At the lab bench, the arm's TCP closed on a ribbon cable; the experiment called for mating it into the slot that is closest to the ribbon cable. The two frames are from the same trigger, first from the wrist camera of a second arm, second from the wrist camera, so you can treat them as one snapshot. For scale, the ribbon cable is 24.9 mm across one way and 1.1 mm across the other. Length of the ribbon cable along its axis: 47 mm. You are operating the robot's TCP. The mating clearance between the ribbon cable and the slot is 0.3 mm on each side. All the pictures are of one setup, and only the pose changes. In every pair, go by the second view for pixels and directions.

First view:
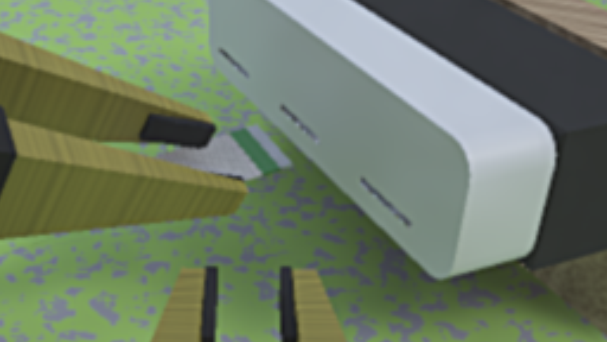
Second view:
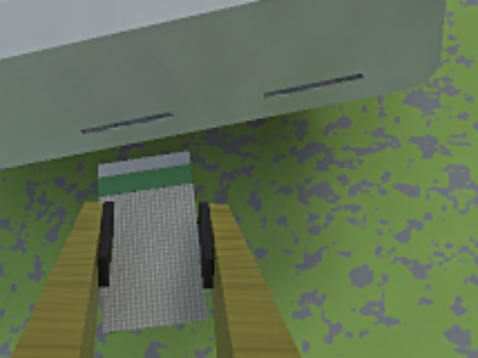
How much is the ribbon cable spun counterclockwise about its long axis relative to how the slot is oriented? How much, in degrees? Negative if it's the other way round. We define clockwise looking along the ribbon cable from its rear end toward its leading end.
-4
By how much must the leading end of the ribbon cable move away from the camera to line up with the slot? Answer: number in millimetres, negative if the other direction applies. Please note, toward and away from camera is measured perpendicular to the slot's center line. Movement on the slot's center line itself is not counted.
-3.0
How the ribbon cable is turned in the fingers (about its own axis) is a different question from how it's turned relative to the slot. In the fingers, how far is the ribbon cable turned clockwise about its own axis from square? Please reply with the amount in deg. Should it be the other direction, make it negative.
-11
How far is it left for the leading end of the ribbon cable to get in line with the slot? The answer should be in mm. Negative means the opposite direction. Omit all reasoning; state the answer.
4.4
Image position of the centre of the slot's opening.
(126, 124)

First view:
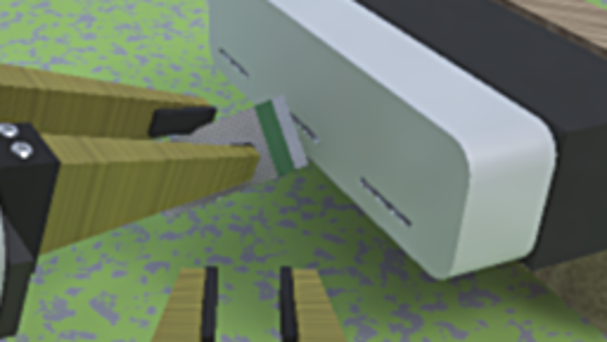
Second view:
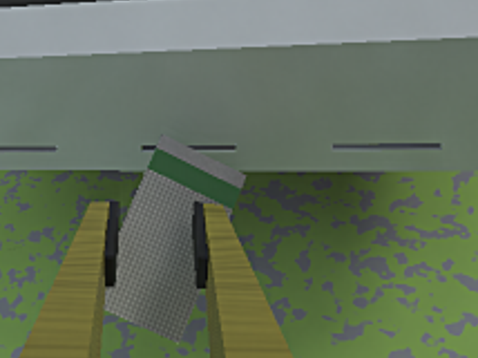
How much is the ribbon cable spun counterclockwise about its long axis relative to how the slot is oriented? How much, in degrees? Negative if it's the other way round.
-33
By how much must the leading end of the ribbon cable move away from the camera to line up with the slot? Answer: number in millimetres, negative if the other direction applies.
2.4
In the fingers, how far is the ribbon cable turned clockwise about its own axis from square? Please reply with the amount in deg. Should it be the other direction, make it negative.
15
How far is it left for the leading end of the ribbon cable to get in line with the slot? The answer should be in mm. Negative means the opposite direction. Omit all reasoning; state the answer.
4.8
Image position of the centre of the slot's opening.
(187, 148)

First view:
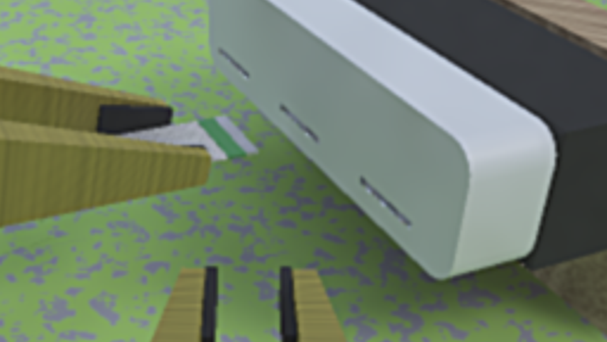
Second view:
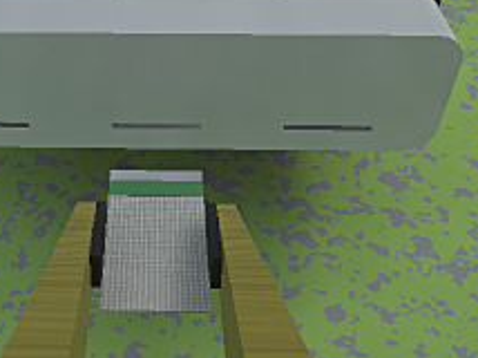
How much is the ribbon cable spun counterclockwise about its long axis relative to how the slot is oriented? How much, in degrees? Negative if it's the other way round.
0
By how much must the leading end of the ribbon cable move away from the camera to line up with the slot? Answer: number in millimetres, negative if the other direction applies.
0.0
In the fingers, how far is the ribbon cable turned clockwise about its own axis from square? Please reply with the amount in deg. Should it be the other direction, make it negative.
0
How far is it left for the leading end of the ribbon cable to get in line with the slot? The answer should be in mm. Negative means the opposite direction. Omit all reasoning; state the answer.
0.0
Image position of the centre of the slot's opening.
(156, 126)

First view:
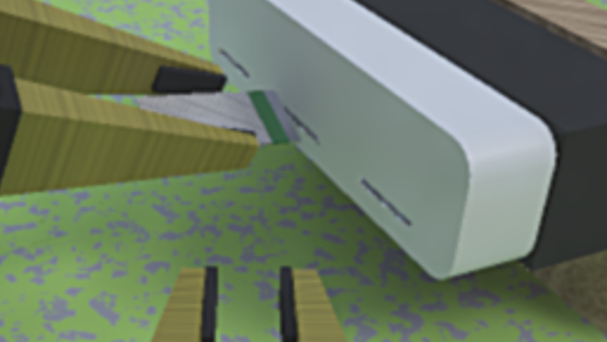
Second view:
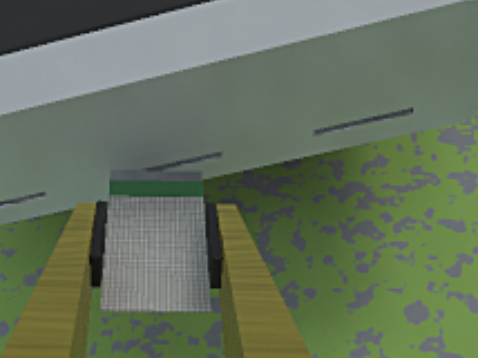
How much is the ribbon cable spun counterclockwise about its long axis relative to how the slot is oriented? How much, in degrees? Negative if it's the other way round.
-15
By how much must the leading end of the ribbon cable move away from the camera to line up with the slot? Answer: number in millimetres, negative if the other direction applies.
-0.8
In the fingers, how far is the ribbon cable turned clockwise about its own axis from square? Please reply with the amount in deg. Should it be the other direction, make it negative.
0
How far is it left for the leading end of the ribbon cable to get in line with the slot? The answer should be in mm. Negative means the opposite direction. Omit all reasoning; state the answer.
-5.8
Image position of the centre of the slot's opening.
(176, 164)

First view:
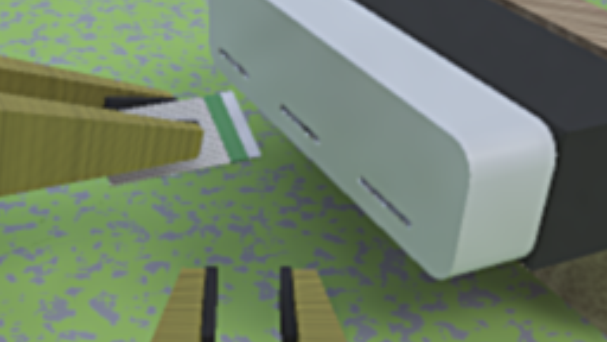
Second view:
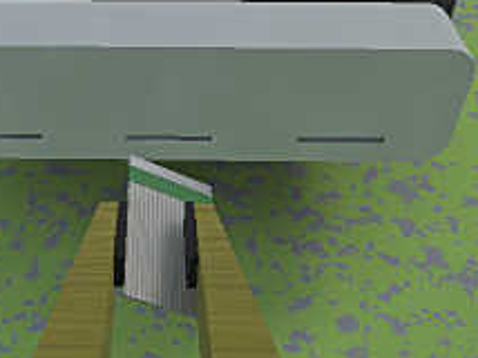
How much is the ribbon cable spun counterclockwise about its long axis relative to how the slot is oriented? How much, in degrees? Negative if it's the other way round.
-27
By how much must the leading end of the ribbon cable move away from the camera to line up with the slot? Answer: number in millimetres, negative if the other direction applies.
3.2
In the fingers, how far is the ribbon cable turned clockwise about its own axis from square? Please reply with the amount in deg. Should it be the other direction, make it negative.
27
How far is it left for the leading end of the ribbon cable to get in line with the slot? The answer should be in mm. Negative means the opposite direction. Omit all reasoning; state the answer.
0.2
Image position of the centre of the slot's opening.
(169, 138)

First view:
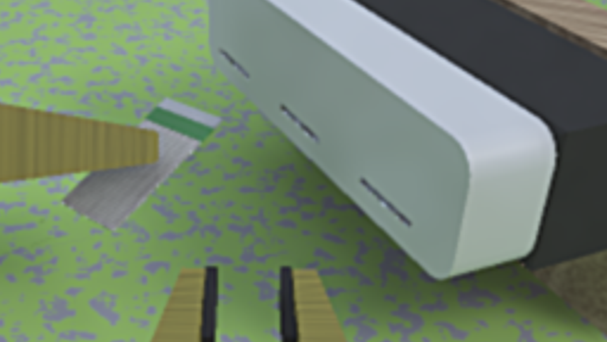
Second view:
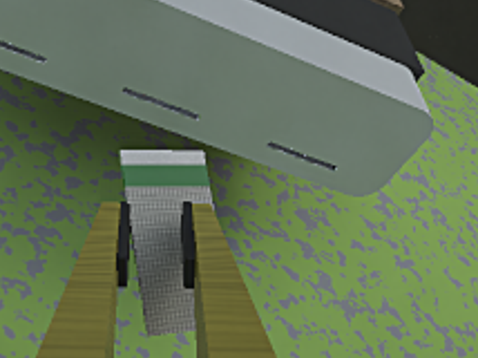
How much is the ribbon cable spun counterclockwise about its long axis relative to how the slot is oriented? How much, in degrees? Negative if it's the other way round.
0
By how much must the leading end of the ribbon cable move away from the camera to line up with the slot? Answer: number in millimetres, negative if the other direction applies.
9.9
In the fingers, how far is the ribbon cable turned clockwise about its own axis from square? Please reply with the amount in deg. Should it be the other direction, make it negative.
26
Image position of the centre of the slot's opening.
(161, 104)
